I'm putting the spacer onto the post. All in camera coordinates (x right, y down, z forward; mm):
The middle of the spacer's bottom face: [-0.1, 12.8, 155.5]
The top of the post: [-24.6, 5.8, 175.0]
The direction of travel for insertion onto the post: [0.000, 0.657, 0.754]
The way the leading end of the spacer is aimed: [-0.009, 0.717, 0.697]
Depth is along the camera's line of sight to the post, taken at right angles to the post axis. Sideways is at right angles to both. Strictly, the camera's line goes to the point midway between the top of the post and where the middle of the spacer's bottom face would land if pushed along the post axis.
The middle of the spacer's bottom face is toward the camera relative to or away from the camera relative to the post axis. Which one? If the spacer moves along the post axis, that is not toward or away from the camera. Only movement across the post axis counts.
toward
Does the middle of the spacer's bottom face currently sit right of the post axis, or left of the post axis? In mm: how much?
right, 22 mm
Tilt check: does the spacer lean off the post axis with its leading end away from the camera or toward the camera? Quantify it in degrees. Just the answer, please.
toward, 5°
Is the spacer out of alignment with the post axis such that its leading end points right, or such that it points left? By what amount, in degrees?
left, 1°
